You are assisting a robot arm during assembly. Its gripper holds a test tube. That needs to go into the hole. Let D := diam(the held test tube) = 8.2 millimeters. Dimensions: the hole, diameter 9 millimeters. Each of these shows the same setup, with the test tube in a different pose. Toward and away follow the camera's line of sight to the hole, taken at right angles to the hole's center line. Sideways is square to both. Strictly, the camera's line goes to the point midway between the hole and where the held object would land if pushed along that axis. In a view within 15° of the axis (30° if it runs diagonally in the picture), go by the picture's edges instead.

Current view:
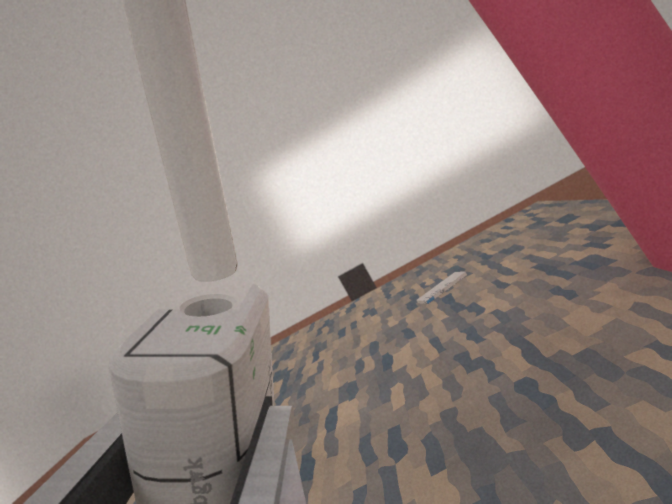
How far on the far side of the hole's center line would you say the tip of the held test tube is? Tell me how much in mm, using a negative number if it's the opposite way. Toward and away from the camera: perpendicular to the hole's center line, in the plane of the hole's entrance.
-5
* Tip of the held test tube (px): [215, 272]
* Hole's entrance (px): [208, 304]
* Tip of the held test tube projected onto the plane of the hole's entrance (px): [219, 313]

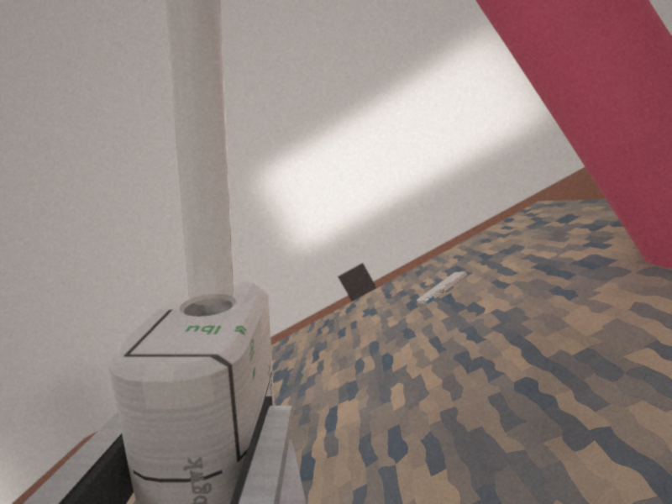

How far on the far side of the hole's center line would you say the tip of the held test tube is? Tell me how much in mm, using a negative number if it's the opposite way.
-1
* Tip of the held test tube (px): [211, 297]
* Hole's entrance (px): [208, 304]
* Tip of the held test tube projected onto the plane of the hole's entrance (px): [212, 306]

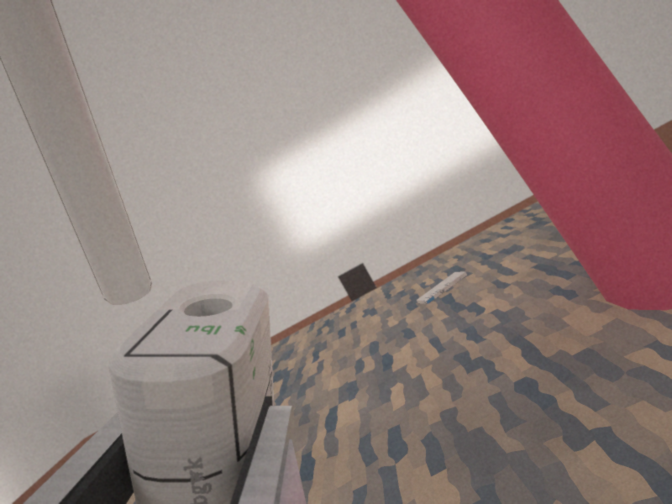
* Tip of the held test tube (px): [129, 293]
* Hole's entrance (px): [208, 304]
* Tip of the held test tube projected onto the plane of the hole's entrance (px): [132, 311]

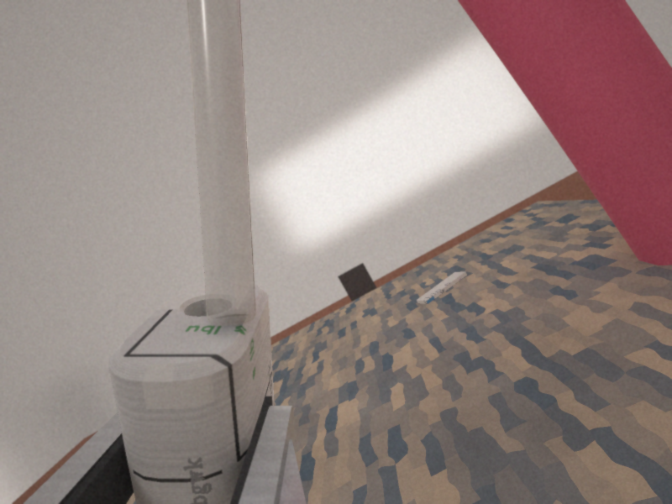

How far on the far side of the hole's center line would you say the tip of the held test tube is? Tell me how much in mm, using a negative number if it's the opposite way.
-10
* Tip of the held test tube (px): [232, 319]
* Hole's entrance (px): [208, 304]
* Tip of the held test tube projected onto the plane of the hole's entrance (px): [232, 324]

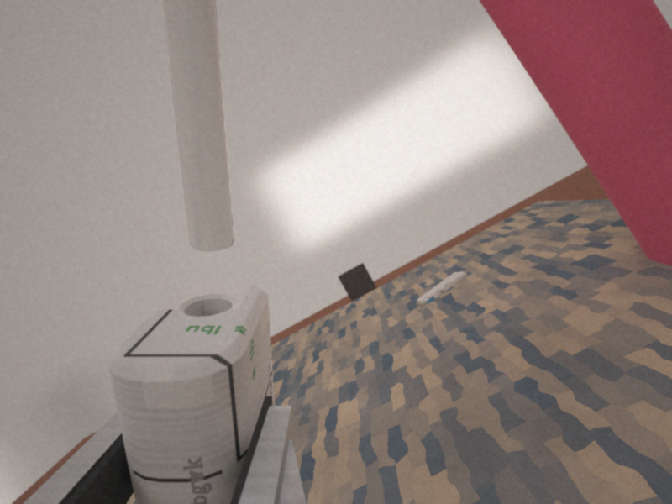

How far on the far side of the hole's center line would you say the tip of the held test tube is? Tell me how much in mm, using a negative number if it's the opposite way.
2
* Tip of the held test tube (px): [212, 245]
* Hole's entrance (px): [208, 304]
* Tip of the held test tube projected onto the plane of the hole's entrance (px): [217, 299]

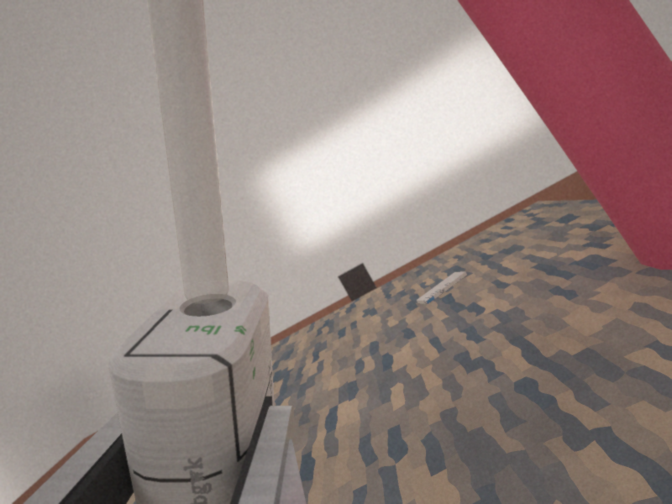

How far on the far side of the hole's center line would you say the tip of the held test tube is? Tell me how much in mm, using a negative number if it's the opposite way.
0
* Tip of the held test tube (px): [207, 295]
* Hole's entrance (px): [208, 304]
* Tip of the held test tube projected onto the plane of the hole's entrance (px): [208, 304]

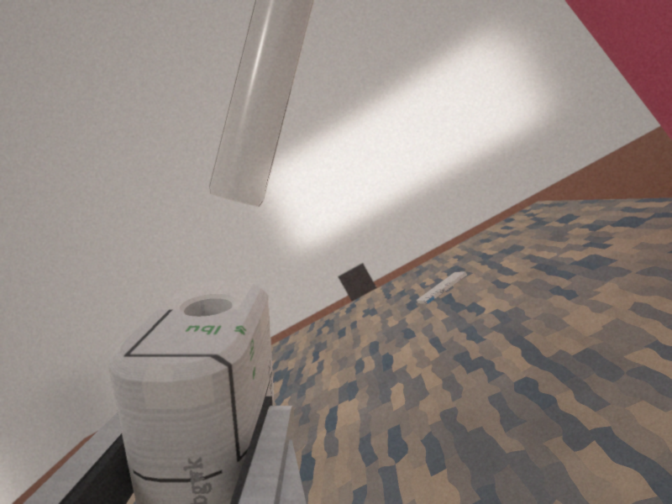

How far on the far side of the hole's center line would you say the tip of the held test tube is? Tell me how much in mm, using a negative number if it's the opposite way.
-13
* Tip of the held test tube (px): [235, 200]
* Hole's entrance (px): [208, 304]
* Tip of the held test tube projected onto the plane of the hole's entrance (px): [245, 331]
